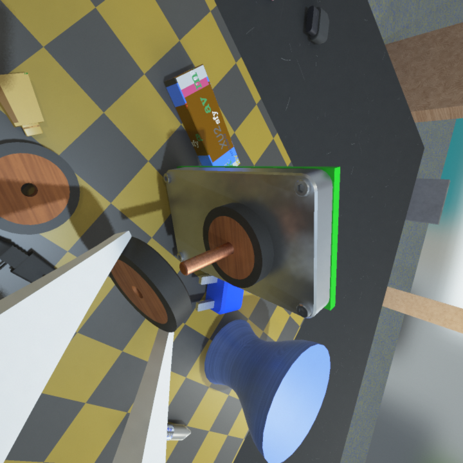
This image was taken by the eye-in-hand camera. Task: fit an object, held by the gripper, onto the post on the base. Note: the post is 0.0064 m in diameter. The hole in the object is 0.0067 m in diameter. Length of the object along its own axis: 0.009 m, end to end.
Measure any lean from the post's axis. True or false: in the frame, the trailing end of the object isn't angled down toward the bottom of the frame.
False
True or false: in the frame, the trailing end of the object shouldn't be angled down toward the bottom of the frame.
True
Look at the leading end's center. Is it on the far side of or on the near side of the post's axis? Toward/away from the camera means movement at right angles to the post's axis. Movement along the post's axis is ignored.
Far side
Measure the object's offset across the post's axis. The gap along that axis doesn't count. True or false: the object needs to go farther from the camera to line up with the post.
False
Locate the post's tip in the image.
(182, 269)
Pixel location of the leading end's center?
(154, 277)
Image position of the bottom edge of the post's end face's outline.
(185, 274)
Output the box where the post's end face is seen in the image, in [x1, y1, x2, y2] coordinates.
[179, 263, 186, 274]
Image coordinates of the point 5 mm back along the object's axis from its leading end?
(145, 285)
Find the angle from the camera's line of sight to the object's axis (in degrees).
71
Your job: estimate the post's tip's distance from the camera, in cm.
12.4 cm
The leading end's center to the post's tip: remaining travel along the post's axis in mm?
11.9 mm
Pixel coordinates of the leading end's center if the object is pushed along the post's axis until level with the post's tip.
(178, 267)
